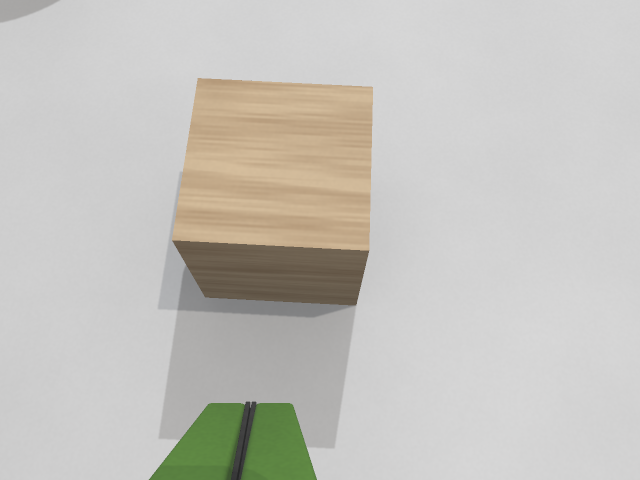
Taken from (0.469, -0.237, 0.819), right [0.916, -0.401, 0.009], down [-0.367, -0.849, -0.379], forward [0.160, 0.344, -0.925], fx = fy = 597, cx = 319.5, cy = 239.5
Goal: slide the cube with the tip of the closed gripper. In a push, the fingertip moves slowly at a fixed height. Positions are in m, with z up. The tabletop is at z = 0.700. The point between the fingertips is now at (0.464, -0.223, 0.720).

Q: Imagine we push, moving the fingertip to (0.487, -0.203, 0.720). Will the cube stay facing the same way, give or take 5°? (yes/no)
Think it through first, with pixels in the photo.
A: The push goes from (251, 414) to (334, 252).
In the photo, it goes mostly up.
The center of mass is at (282, 200). Projected to the push's height, it's at (281, 189).
The push's line passes right of the center of mass.
Pushing up, right of the center of mass, turns it counterclockwise.
Answer: no

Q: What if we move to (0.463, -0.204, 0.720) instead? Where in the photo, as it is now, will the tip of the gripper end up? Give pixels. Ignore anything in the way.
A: (207, 312)
